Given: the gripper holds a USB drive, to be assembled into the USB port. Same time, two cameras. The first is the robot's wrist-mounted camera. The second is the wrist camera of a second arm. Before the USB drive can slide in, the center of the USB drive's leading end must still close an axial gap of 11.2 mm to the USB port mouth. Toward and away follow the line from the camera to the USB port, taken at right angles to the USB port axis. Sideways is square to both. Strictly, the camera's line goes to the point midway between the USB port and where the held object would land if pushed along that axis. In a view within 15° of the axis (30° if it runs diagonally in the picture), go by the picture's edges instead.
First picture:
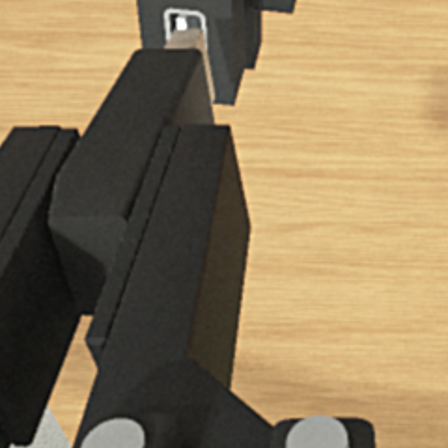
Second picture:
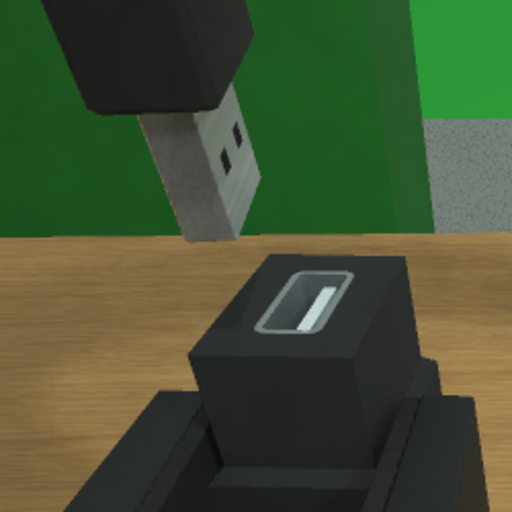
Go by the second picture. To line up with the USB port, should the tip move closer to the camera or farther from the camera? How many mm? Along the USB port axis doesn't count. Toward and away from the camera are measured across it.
Farther, 2.3 mm

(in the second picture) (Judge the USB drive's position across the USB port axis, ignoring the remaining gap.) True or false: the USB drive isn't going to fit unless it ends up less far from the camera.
False

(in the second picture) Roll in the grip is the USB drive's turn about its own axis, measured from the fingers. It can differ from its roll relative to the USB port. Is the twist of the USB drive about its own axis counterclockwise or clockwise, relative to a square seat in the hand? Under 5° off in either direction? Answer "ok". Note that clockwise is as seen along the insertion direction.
ok

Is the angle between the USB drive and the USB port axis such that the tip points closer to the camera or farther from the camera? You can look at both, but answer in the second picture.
Farther

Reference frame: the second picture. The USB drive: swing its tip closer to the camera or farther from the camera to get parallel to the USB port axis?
Closer

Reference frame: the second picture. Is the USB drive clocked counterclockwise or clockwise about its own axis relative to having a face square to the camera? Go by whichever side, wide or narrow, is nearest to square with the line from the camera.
Clockwise

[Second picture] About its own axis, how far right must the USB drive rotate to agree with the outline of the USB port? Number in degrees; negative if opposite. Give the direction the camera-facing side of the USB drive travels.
-8

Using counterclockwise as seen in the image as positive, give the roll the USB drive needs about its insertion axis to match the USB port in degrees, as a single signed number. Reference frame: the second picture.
-8
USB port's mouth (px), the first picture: (187, 47)
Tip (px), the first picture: (195, 64)
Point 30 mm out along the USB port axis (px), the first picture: (144, 157)
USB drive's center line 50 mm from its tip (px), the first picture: (101, 267)
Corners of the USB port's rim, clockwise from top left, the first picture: (168, 12), (200, 15), (204, 79), (174, 76)
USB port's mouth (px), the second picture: (306, 300)
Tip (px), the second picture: (225, 209)
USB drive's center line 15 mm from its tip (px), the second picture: (166, 35)
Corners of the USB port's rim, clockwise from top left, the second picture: (300, 274), (348, 274), (313, 330), (260, 329)
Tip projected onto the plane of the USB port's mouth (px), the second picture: (256, 319)
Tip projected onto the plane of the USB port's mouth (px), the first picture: (208, 27)

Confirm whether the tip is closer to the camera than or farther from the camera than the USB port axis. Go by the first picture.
Closer

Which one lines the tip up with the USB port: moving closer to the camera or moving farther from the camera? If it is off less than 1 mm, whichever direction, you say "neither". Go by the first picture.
Farther
